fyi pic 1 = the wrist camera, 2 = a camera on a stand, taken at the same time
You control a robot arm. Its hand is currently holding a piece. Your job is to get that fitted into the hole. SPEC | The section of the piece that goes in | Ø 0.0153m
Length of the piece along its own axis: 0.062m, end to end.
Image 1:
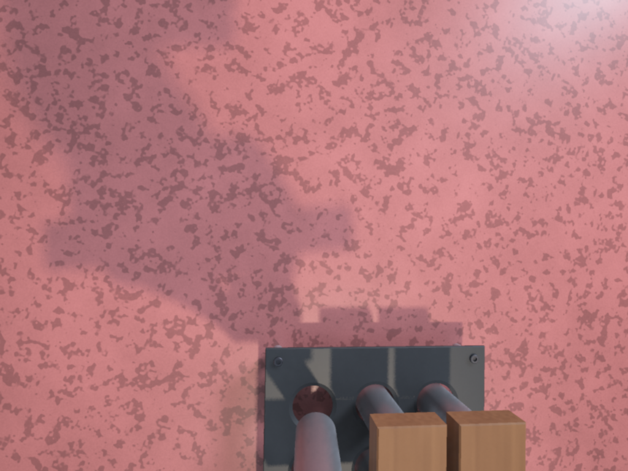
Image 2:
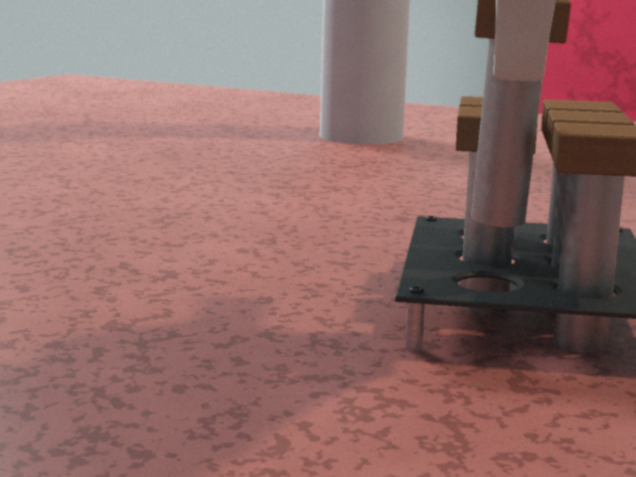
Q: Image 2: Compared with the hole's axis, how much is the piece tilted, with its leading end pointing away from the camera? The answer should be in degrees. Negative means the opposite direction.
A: 5
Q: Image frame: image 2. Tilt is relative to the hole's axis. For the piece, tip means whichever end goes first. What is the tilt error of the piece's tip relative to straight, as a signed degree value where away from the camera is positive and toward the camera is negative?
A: +5°
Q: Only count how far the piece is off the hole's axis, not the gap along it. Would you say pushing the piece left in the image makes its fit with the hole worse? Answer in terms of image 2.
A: No
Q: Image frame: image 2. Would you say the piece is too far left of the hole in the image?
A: No
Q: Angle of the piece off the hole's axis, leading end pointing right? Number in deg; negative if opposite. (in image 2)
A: -2
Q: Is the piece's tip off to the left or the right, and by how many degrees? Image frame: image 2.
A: The left, 2°
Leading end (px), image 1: (315, 432)
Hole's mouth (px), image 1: (312, 406)
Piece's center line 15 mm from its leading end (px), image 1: (316, 454)
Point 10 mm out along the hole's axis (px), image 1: (315, 417)
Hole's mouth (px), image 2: (487, 281)
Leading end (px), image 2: (498, 218)
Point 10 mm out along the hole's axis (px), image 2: (489, 247)
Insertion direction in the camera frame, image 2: [-0.02, 0.97, 0.25]
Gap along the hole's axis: 19 mm
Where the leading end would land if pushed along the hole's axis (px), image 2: (493, 282)
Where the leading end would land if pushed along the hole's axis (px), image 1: (310, 410)
